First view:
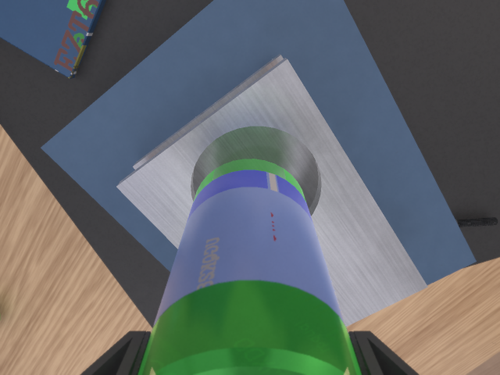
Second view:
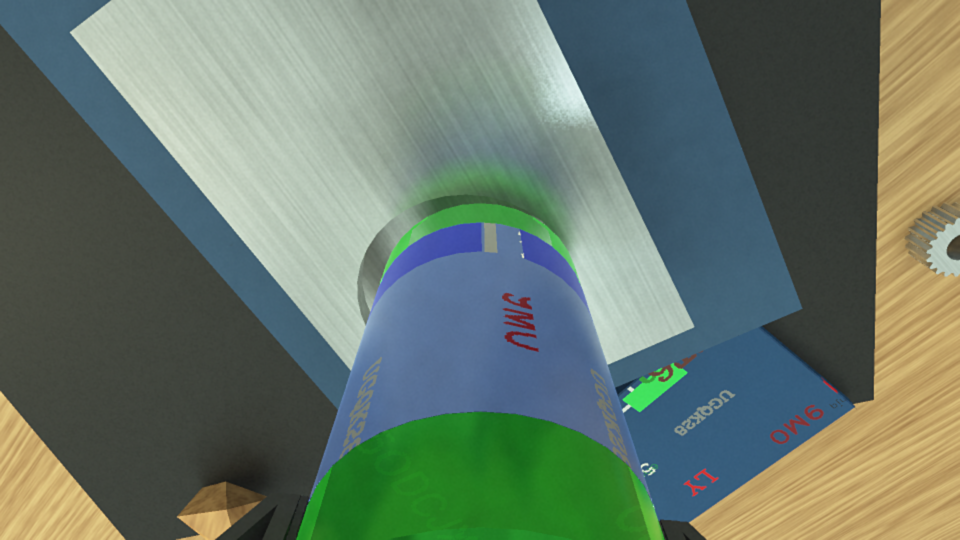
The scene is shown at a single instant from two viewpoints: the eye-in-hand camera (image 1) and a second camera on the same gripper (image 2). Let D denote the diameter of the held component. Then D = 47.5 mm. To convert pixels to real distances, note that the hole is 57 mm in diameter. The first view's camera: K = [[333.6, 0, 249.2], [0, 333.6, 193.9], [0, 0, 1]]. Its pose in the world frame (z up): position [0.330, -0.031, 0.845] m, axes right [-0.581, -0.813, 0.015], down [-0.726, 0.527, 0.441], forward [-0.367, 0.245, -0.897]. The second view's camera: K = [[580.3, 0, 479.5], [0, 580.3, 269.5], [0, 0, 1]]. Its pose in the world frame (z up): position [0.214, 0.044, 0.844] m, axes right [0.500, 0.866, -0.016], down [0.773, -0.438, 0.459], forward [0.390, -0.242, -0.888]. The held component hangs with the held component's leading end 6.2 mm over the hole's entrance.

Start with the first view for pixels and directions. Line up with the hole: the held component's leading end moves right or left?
right
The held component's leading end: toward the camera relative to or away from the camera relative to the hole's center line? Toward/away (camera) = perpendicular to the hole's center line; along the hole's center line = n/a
away
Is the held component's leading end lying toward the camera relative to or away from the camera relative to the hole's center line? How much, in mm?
6 mm away
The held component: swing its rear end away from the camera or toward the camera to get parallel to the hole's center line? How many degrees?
1° toward
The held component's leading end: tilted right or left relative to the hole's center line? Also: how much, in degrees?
1° right
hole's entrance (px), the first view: (256, 190)
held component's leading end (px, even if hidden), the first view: (249, 209)
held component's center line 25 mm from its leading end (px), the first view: (249, 242)
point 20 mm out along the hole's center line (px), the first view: (257, 212)
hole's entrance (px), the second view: (467, 298)
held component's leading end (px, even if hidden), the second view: (480, 291)
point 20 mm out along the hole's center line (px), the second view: (463, 342)
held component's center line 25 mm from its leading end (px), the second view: (480, 350)
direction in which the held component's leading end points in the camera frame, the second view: [0.00, -0.45, 0.89]
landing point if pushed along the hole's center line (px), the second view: (480, 279)
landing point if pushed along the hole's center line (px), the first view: (249, 202)
